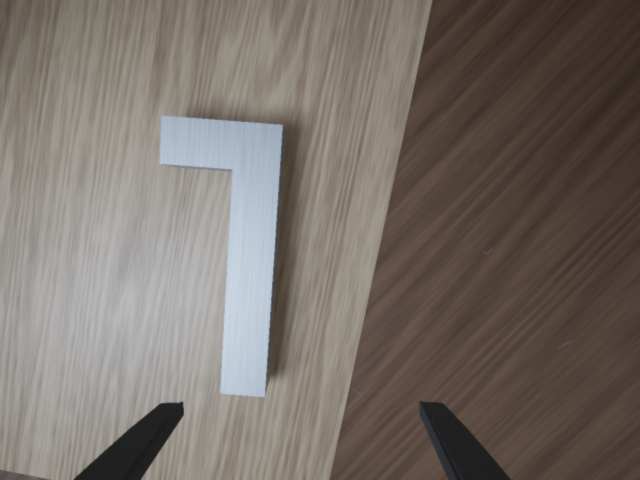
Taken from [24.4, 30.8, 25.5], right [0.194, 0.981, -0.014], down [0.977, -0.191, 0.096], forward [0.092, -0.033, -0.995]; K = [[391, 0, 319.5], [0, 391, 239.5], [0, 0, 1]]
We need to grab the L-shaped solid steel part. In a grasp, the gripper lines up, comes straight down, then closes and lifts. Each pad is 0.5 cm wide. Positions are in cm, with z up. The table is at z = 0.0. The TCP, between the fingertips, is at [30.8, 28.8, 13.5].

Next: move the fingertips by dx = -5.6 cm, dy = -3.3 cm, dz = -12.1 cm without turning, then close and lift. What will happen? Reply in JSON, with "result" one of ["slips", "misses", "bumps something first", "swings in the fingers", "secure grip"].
{"result": "secure grip"}
